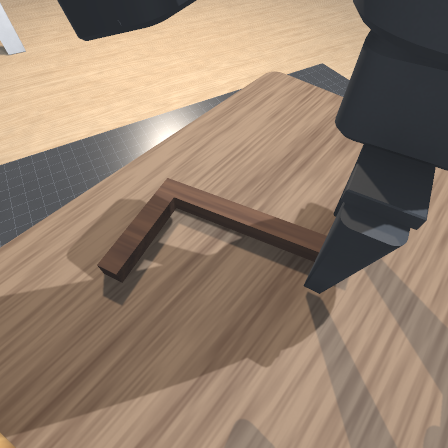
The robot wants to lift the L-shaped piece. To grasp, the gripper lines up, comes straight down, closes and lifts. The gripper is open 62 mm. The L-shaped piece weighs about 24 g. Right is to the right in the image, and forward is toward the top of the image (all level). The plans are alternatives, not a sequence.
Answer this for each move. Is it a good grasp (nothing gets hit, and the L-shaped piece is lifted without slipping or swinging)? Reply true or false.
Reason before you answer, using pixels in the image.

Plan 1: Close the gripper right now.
Open fingertips: [312, 286] and [339, 218]
Their height above the table: 3 mm
Way in: clear.
The fingers overlap it by 10 mm from their tips.
Width at the pads: 15 mm
Once gripped, the pads press on it about 5° from head-on.
Weight: about 24 g
Center of mass: [210, 224], 82 mm horizontally from the middle of where it's gripped
The pads can hold that.
Answer: true

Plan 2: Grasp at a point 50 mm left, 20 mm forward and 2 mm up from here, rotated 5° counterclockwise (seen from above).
Open fingertips: [237, 258] and [267, 194]
Their height above the table: 5 mm
Way in: clear.
The fingers overlap it by 8 mm from their tips.
Width at the pads: 14 mm
Once gripped, the pads press on it head-on.
Weight: about 24 g
Center of mass: [210, 224], 31 mm horizontally from the middle of where it's gripped
The pads can hold that.
Answer: true
